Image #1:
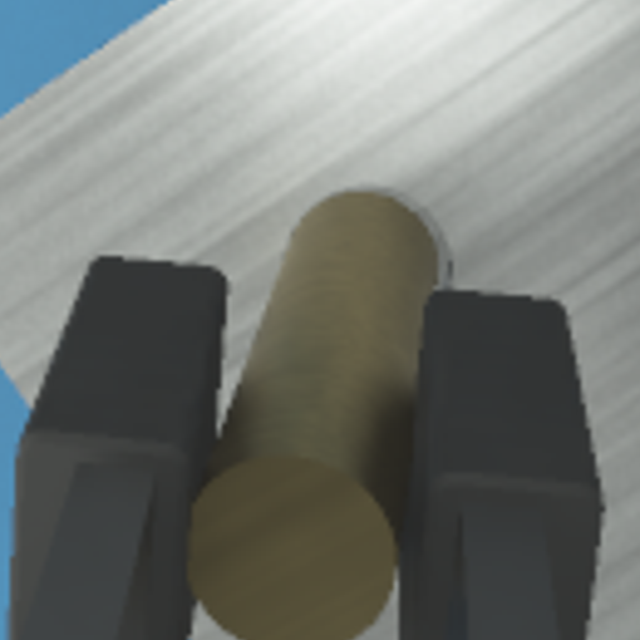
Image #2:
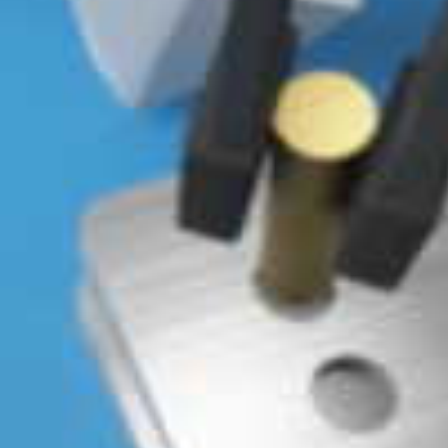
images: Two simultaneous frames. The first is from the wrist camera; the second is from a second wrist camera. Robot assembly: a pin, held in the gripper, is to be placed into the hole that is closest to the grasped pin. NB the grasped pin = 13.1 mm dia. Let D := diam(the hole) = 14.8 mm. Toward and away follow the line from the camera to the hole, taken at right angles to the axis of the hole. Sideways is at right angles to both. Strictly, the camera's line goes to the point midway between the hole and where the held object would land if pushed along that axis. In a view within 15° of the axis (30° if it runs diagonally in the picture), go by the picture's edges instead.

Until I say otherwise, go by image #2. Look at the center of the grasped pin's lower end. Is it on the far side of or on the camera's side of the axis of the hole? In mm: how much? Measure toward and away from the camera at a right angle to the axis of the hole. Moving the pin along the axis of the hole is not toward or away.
Far side, 1.0 mm
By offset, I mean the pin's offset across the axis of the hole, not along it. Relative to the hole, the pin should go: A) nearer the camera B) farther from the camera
A
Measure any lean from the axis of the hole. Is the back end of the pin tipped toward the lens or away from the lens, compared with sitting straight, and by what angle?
Toward the lens, 9°
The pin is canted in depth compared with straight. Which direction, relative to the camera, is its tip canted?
Away from the camera
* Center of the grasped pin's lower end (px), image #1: (363, 263)
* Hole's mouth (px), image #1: (367, 269)
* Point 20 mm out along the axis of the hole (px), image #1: (367, 330)
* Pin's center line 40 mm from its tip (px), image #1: (303, 497)
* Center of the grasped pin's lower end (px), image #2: (295, 272)
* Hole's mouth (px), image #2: (294, 285)
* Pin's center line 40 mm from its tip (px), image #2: (318, 143)
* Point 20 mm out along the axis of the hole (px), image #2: (318, 216)
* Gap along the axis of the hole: 2.4 mm
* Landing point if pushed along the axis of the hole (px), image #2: (293, 280)
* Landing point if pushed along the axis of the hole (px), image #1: (363, 257)
